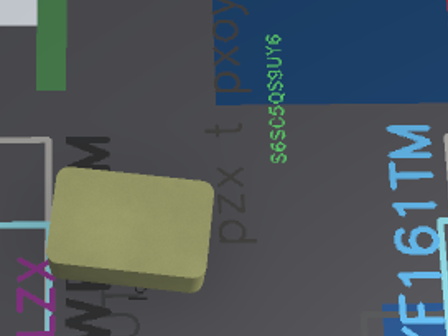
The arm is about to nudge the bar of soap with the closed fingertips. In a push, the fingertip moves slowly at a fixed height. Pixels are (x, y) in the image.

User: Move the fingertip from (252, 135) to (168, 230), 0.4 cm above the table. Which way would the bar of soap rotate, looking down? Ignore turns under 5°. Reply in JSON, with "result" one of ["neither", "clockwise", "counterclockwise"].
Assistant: {"result": "clockwise"}
